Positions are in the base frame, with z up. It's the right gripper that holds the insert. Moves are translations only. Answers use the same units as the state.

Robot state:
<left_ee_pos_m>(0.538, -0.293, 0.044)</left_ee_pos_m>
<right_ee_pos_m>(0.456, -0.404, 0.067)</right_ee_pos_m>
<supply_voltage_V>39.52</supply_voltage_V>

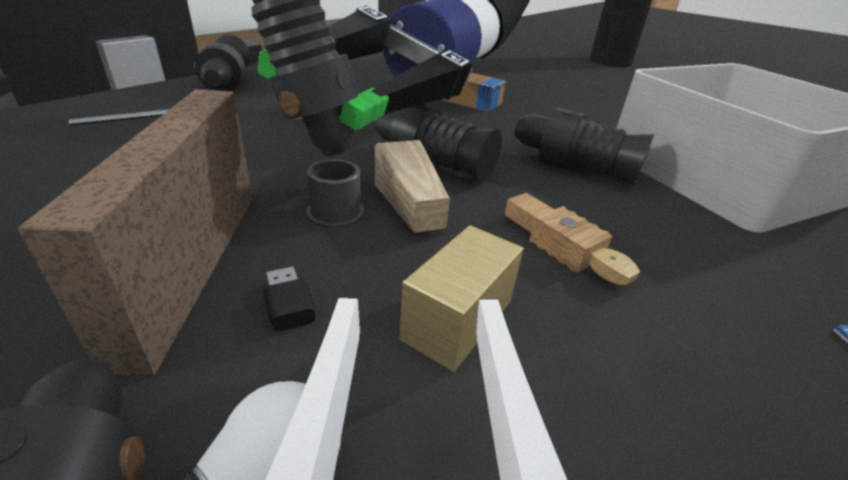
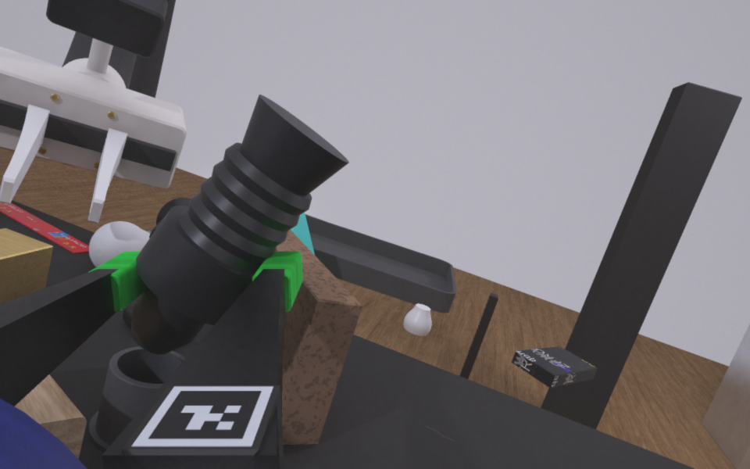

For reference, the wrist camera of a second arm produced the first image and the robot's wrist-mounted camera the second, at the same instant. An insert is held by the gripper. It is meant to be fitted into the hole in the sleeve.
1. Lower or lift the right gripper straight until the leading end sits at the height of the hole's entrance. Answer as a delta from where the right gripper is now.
(0.000, 0.000, -0.011)
